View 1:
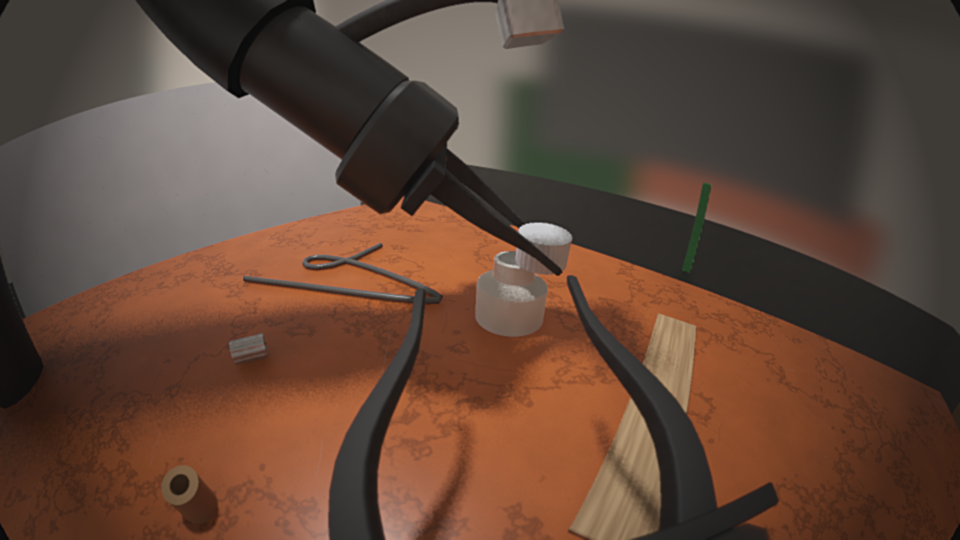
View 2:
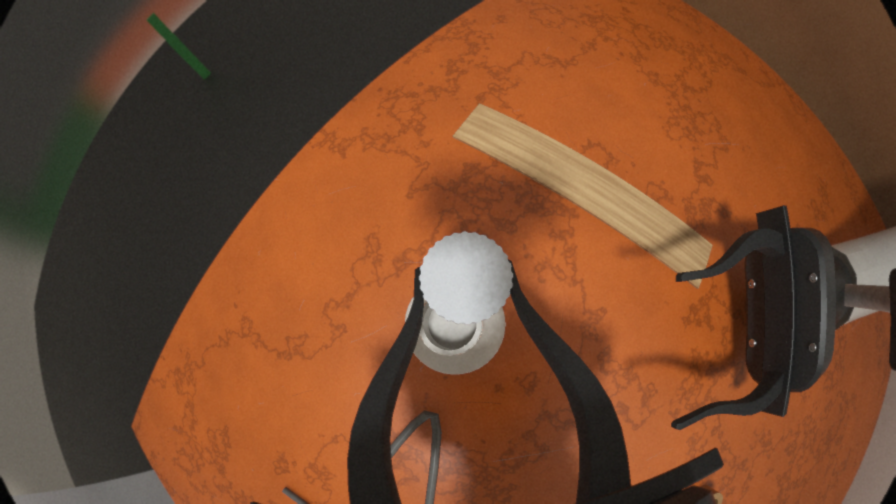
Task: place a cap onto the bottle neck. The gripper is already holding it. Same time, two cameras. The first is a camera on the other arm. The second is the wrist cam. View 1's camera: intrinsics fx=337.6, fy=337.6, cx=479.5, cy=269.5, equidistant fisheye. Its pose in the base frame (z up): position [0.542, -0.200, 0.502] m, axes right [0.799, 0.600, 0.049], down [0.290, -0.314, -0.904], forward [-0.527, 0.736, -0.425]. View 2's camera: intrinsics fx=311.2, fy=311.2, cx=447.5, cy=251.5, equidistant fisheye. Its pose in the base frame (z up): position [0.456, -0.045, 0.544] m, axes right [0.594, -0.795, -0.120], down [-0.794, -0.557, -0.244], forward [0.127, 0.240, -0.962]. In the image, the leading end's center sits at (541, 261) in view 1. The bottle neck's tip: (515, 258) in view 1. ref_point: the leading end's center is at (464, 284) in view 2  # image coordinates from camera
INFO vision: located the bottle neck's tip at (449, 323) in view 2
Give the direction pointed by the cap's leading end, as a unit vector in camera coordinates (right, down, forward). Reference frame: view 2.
[0.02, 0.25, 0.97]
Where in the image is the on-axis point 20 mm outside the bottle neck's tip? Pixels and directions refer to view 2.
(442, 322)
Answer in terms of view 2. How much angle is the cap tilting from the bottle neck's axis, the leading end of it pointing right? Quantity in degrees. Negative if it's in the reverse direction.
-5.5
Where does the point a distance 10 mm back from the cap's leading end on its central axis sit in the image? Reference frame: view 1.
(543, 246)
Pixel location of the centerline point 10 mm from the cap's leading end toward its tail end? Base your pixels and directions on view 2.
(465, 280)
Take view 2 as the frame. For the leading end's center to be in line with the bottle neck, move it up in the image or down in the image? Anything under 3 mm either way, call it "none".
down
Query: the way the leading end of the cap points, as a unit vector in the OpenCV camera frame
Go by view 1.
[-0.05, 0.86, 0.51]
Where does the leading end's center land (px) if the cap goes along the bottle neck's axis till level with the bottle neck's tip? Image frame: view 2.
(465, 285)
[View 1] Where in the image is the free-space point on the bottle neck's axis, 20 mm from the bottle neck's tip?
(518, 227)
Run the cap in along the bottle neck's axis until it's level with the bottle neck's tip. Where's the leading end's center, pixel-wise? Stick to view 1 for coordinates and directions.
(540, 263)
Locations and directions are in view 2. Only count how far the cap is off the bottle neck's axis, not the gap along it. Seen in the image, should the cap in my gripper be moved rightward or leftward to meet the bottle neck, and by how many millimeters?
Leftward, 6.2 mm
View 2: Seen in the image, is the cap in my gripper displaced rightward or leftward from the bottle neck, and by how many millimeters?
Rightward, 6.2 mm
